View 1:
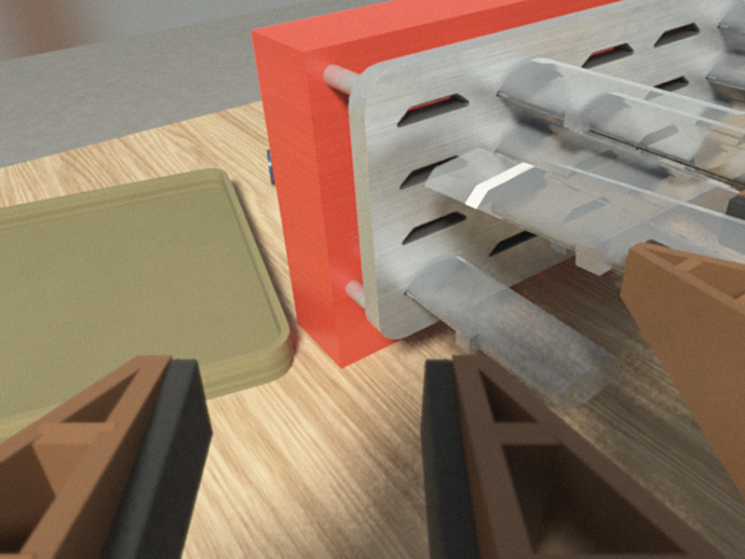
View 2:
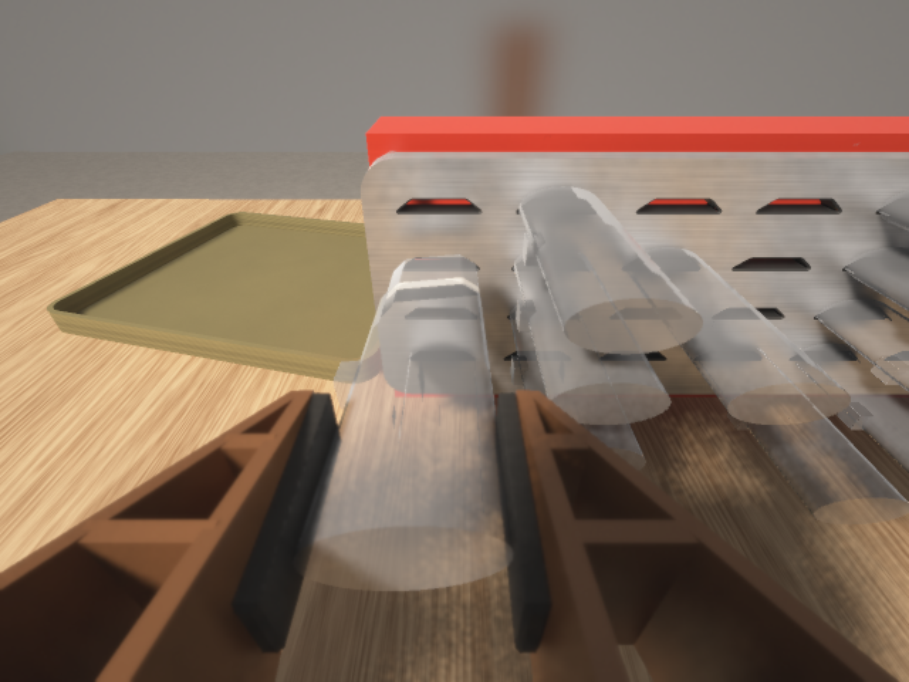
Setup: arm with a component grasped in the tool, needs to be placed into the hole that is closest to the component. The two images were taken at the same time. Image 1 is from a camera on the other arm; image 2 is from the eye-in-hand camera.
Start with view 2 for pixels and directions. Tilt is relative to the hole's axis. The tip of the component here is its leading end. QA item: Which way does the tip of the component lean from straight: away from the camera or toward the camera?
The tip leans 5° away from the camera.
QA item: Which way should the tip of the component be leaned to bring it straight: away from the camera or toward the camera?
The tip should be leaned 5° toward the camera.
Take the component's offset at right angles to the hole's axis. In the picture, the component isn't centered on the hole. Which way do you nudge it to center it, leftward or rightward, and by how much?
Rightward, 1.6 mm
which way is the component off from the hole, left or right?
left
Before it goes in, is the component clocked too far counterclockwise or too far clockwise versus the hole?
counterclockwise
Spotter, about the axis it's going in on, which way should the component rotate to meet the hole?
Clockwise
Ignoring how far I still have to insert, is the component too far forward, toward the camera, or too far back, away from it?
It's too far forward.
